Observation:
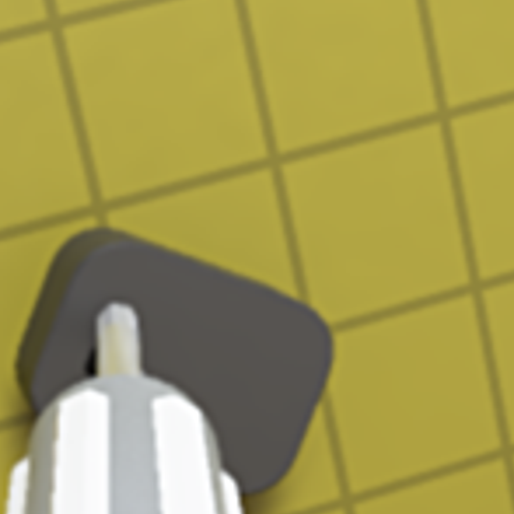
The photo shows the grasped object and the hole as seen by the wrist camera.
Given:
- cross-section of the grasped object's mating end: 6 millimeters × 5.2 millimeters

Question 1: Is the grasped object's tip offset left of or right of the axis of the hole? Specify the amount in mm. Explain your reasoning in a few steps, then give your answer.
Tip at [117, 320], hole at [104, 365]
Gap along the axis ≈ 2.2 mm
Pushed straight in, it lands at [114, 317]
Its miss has a component of 10.2 px right
Scale that way ≈ 6.35 px/mm
Offset = 10.2 / 6.35 = 1.6 mm
Answer: right, 1.6 mm
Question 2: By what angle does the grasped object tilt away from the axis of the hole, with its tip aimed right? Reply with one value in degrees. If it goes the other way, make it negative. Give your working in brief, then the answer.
Tip at [117, 320]
50 mm back along its center line: [121, 448]
If it were straight, that would be at [208, 398]
The difference has a component of 83.0 px left
At about 7.91 px/mm, that's 83.0 / 7.91 = 10.5 mm
Its rear end leans asin(10.5 / 50) = 12° that way, so its tip points right
Answer: +12
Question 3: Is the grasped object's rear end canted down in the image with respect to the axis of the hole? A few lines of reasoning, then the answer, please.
Tip at [117, 320]
50 mm back along its center line: [121, 448]
If it were straight, that would be at [208, 398]
The difference has a component of 48.8 px down in the image
At about 7.91 px/mm, that's 48.8 / 7.91 = 6.2 mm
Its rear end leans asin(6.2 / 50) = 7° that way, so its tip points up in the image
Answer: yes
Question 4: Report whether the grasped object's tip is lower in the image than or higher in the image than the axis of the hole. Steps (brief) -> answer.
Tip at [117, 320], hole at [104, 365]
Gap along the axis ≈ 2.2 mm
Pushed straight in, it lands at [114, 317]
Its miss has a component of 46.8 px up in the image
Scale that way ≈ 6.36 px/mm
Offset = 46.8 / 6.36 = 7.4 mm
Answer: higher
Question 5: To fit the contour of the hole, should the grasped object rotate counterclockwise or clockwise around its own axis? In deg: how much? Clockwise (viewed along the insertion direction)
counterclockwise, 19 degrees
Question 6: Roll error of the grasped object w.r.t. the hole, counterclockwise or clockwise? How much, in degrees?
clockwise, 19 degrees
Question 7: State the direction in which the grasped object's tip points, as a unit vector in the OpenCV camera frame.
[0.00, -0.28, 0.96]
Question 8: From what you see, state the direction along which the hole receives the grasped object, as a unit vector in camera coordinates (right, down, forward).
[-0.21, -0.16, 0.96]
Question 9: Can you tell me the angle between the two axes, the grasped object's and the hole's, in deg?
14 degrees
